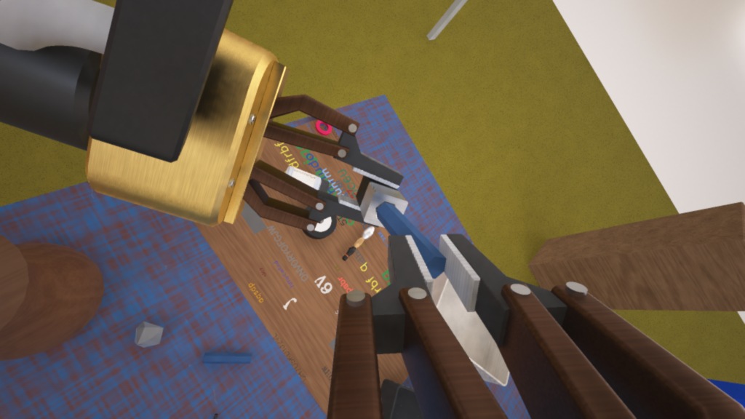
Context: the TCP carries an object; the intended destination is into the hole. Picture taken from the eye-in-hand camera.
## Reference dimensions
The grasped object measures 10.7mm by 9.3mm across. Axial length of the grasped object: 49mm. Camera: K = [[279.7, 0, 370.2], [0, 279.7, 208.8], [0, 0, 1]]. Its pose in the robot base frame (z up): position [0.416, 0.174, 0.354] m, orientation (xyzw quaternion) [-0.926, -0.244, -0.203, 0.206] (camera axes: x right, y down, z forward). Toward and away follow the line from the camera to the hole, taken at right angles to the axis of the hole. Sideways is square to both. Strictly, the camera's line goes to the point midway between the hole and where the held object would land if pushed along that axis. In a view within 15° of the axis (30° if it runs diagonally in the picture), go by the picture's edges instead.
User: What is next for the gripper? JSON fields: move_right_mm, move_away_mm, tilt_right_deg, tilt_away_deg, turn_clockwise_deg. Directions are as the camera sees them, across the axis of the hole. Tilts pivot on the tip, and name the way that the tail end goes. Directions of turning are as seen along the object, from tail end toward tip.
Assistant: {"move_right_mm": 0.2, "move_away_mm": 4.7, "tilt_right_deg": -7, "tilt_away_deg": -9, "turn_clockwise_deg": -1}

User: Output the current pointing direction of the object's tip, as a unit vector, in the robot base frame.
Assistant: [-0.26, 0.62, -0.74]
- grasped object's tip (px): (385, 211)
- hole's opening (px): (385, 211)
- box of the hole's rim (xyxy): [376, 201, 395, 221]
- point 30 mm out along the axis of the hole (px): (399, 236)
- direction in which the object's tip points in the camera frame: [-0.33, -0.42, 0.84]
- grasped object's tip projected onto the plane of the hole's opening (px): (381, 205)
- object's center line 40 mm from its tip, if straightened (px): (406, 250)
